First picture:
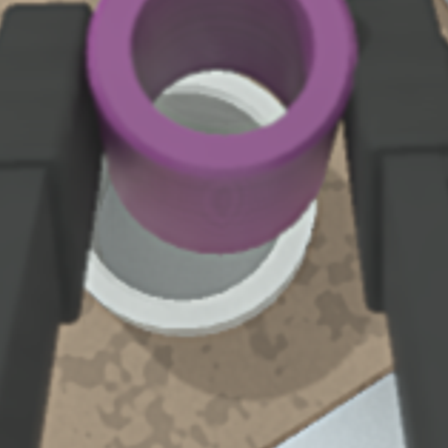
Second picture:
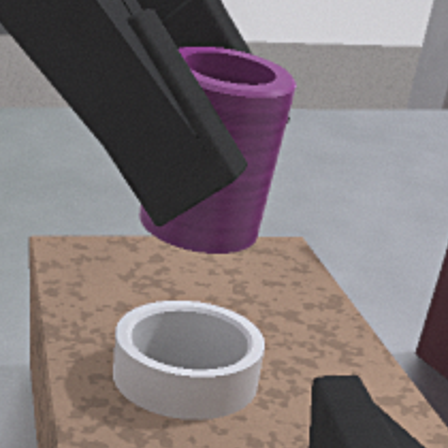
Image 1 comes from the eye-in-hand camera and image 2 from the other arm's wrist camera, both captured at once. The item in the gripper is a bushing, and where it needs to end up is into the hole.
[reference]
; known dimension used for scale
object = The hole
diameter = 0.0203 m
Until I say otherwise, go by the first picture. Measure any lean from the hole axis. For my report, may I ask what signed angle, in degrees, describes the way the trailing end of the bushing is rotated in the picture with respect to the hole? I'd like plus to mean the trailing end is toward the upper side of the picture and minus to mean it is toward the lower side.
+5.3°
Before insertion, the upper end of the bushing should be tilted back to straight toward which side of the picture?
Left
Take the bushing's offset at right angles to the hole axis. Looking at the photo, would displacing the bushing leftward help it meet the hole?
Yes
